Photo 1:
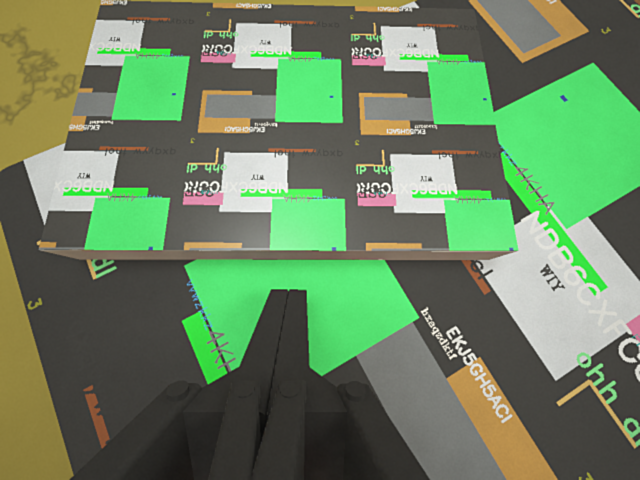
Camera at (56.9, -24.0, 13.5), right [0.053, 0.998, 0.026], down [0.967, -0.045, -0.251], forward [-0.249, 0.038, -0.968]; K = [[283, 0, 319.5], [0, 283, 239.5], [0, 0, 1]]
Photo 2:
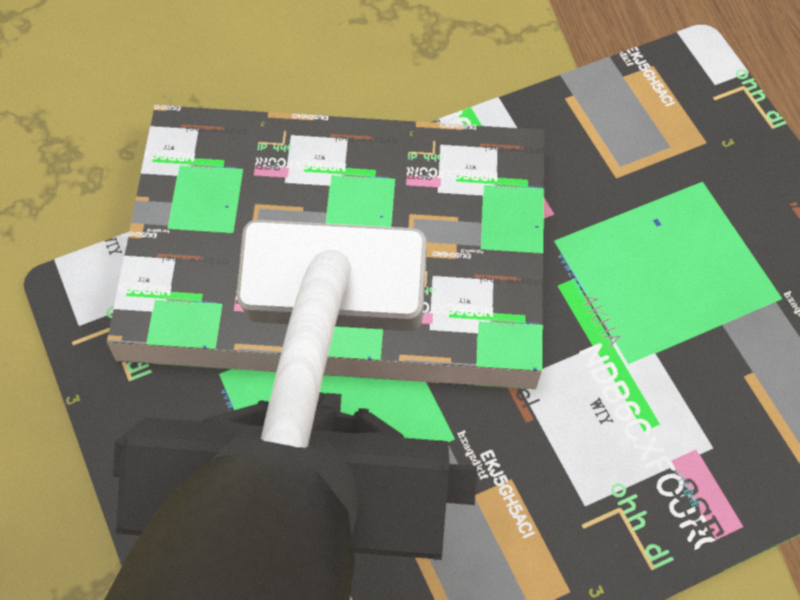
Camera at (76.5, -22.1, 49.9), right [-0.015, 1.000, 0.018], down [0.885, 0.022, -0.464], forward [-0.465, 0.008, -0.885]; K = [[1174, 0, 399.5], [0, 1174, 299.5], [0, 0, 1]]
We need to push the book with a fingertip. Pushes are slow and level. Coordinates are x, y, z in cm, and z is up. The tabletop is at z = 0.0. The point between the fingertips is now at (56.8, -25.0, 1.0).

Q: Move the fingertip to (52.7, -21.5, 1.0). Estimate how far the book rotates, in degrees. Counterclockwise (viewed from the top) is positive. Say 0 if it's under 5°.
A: 15
